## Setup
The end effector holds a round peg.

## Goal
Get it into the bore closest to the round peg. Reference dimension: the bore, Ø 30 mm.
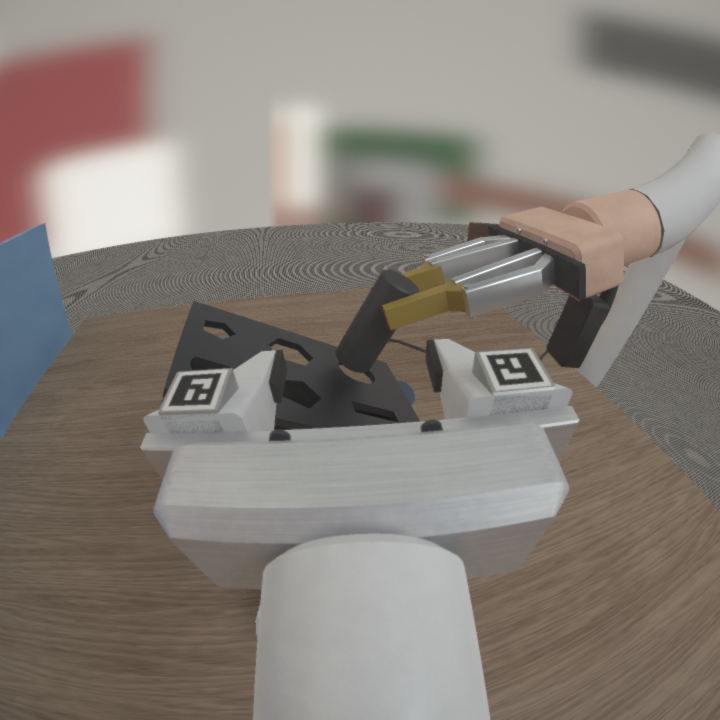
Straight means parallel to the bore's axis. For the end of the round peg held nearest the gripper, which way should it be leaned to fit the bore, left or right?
left
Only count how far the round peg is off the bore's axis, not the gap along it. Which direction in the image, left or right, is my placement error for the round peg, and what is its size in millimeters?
Left, 6.8 mm
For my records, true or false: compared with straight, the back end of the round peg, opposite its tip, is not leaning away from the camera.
True
